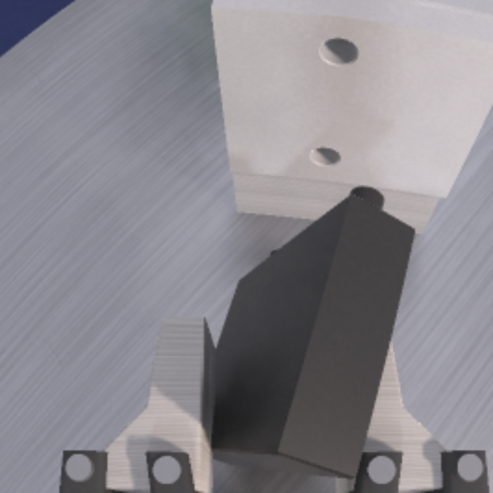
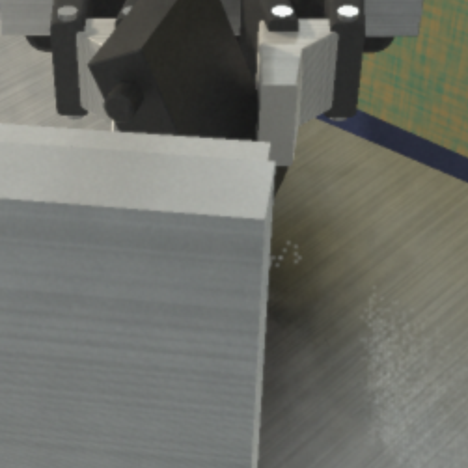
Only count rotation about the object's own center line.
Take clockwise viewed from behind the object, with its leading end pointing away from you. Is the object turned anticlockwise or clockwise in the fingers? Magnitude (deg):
clockwise, 24°
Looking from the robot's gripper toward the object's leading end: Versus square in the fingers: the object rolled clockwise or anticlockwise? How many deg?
clockwise, 24°
